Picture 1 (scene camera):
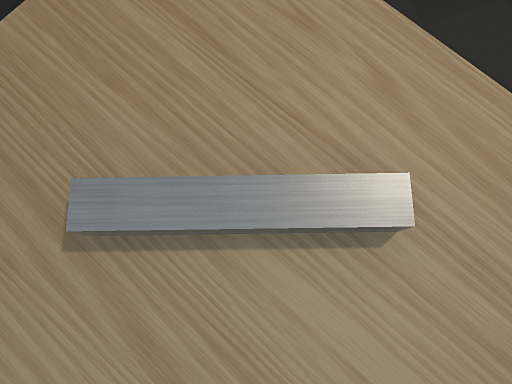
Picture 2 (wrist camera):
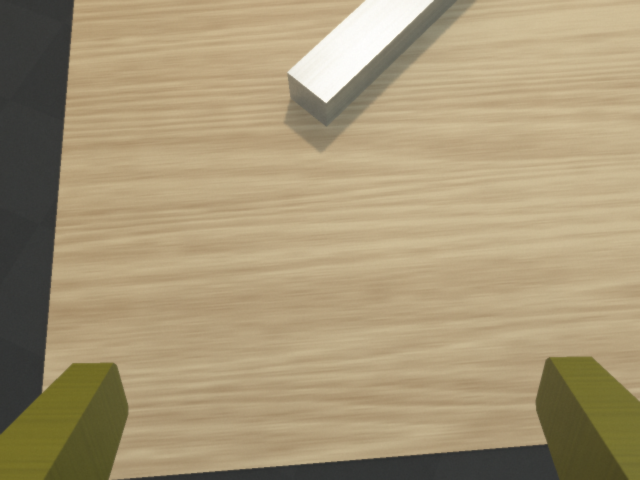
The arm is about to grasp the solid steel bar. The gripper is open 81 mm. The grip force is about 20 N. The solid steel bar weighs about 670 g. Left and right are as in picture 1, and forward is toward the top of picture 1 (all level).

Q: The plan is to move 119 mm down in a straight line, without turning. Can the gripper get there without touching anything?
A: Yes.
